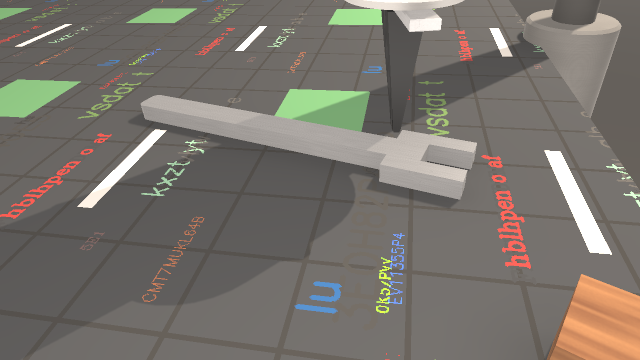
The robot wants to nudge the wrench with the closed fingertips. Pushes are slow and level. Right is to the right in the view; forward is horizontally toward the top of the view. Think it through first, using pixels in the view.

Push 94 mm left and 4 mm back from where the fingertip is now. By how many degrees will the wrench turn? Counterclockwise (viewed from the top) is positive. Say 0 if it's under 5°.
Center of mass: (299, 136)
Path: (395, 129) to (260, 137)
Looking along the push, its line passes 1 mm left of the center of mass.
That leaves almost no lever to turn it.
Answer: 0
